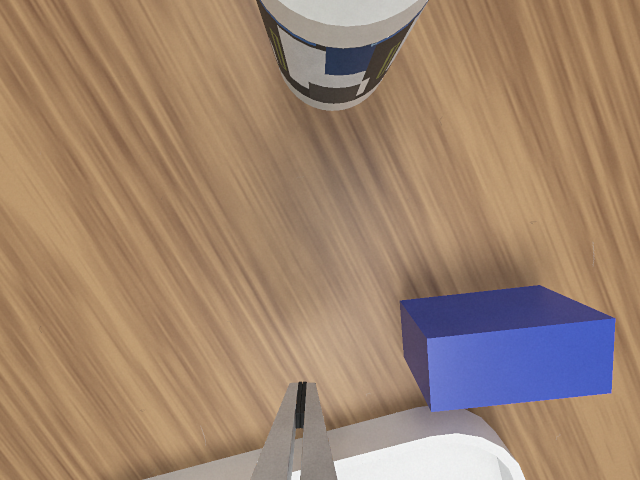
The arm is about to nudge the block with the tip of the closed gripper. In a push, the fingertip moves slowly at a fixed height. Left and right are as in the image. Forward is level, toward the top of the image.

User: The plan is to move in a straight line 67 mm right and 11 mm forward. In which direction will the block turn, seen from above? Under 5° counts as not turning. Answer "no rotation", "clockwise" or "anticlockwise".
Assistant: no rotation
